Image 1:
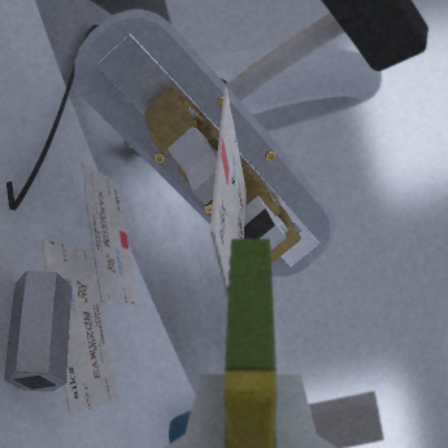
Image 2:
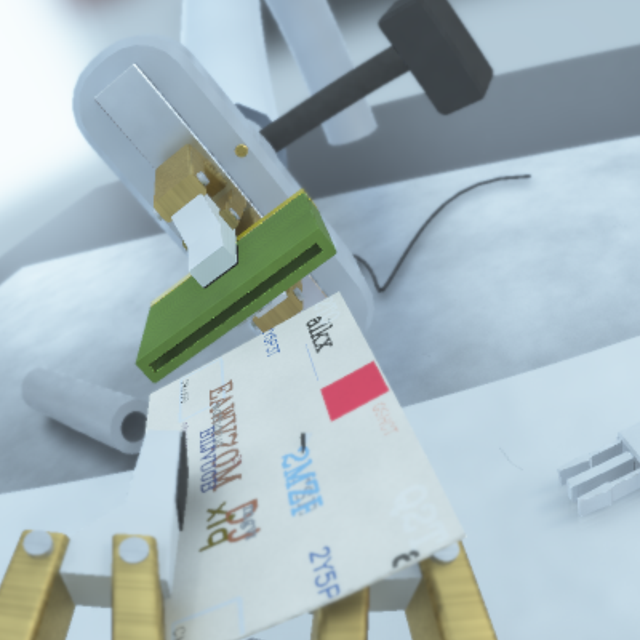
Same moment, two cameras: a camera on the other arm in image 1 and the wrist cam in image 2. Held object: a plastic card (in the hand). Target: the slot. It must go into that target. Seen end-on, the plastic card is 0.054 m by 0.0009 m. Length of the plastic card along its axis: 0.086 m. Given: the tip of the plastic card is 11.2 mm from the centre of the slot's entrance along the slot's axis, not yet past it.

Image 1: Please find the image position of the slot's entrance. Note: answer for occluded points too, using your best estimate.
(250, 339)
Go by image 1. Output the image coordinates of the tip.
(231, 310)
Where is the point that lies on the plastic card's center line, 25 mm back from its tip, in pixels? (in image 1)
(233, 249)
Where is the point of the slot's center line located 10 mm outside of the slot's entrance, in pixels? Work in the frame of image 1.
(250, 312)
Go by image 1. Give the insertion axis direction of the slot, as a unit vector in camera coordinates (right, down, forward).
[0.00, 0.61, -0.79]
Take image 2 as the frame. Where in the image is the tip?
(243, 345)
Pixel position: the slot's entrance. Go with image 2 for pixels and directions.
(232, 310)
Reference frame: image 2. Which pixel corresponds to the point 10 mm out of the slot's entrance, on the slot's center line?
(232, 327)
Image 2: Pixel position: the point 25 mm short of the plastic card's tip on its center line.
(250, 397)
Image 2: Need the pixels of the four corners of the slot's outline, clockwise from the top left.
(148, 365), (316, 243), (322, 251), (155, 372)
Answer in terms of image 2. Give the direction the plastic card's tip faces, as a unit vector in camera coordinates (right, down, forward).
[-0.05, -0.36, 0.93]
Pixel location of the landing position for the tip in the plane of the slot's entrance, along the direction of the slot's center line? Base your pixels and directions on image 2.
(242, 325)
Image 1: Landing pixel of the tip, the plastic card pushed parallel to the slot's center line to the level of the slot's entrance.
(230, 341)
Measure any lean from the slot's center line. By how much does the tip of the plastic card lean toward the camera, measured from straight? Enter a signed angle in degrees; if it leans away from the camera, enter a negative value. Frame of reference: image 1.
-3°
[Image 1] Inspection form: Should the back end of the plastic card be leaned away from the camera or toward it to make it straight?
The back end should be leaned 3° away from the camera.
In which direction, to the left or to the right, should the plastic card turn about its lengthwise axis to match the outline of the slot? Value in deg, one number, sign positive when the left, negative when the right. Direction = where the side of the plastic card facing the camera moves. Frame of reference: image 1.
-8
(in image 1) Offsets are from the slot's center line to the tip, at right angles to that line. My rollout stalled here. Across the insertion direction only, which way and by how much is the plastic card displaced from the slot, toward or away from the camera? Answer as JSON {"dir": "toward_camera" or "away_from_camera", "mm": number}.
{"dir": "away_from_camera", "mm": 0.8}
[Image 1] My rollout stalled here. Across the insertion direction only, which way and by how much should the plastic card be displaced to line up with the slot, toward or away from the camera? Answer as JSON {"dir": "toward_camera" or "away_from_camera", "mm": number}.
{"dir": "toward_camera", "mm": 0.8}
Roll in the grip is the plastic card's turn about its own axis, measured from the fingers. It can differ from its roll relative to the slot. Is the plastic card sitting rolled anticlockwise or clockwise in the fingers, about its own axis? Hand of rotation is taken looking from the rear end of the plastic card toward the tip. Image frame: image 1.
anticlockwise
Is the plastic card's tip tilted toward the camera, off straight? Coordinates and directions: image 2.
No.
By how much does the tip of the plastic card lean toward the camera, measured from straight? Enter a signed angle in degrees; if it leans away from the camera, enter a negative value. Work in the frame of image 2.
-2°
